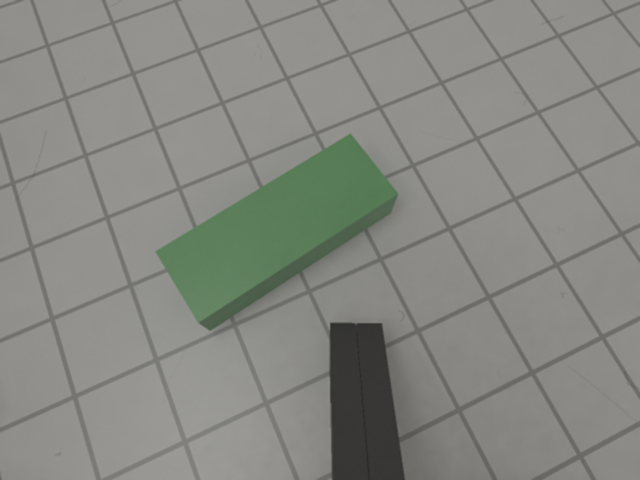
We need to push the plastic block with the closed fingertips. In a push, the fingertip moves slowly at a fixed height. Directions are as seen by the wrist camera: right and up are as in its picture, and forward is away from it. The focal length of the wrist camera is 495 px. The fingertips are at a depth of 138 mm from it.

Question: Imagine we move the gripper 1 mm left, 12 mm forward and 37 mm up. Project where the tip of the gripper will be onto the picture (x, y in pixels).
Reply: [346, 206]

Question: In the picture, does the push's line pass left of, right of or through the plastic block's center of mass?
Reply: Right of it

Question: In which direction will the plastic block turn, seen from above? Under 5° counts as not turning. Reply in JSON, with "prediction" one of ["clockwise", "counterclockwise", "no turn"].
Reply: {"prediction": "counterclockwise"}
